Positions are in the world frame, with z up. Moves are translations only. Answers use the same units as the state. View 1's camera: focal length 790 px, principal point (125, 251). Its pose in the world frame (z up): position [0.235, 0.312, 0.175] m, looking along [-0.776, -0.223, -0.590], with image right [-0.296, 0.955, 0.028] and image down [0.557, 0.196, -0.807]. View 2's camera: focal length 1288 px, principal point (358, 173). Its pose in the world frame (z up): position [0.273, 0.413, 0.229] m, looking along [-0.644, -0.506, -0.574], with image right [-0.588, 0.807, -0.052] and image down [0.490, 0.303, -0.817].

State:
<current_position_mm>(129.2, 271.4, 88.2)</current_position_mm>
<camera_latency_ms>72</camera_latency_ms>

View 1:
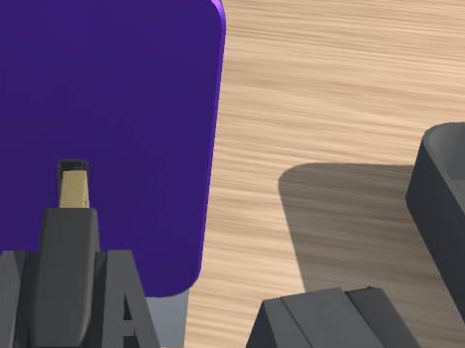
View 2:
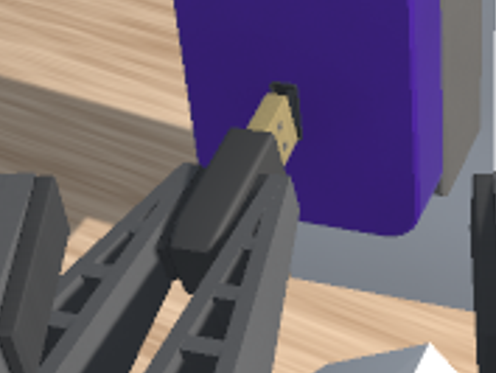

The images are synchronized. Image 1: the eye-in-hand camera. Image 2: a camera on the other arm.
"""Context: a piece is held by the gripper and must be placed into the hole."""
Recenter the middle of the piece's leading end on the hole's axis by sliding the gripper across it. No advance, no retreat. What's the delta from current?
(0.3, -1.0, -1.6)
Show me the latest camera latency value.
72 ms
